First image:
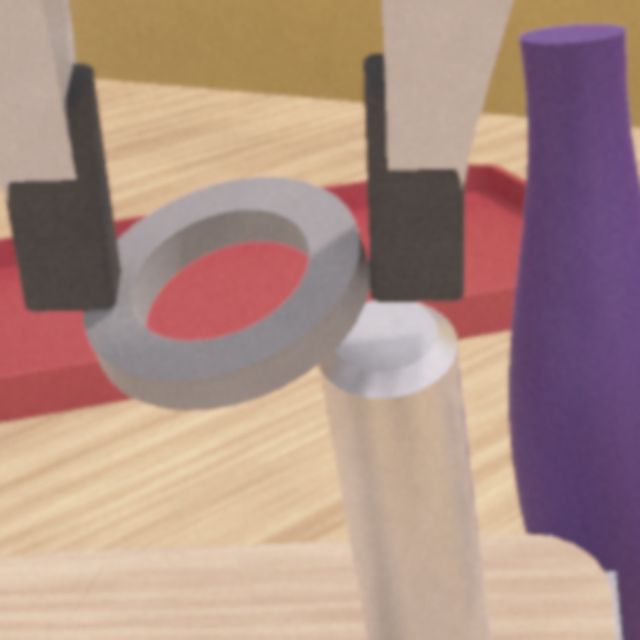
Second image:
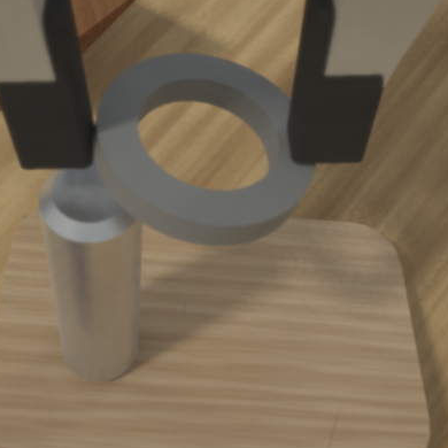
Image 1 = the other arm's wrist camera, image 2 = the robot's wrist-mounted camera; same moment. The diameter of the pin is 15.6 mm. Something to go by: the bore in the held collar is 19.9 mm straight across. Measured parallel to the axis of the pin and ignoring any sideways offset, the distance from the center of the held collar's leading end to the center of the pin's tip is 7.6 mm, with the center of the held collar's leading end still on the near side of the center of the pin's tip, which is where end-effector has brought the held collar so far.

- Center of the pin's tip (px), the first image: x=384, y=334
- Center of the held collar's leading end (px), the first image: x=233, y=305
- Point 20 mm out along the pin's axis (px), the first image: x=363, y=192
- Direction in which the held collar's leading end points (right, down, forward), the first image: [0.29, 0.77, 0.58]
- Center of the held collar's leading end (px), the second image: x=201, y=152
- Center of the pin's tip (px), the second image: x=91, y=189
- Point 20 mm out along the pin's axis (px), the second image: x=86, y=97
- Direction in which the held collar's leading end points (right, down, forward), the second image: [-0.22, 0.66, 0.71]
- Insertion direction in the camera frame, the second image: [-0.08, 0.66, 0.75]
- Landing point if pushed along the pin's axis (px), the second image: x=196, y=184
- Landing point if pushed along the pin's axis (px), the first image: x=244, y=356
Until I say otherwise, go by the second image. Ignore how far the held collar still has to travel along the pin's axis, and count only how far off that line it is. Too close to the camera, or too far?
Too far.
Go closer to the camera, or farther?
Closer.
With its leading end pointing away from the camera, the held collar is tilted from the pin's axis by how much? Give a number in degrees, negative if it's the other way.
-1
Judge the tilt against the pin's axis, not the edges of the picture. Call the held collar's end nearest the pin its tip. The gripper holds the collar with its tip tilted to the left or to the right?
The tip is tilted to the left.
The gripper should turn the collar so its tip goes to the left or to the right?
So the tip goes to the right.
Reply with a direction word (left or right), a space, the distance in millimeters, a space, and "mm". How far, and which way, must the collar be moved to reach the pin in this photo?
left 15.6 mm
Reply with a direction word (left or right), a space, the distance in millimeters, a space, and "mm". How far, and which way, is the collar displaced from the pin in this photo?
right 15.6 mm
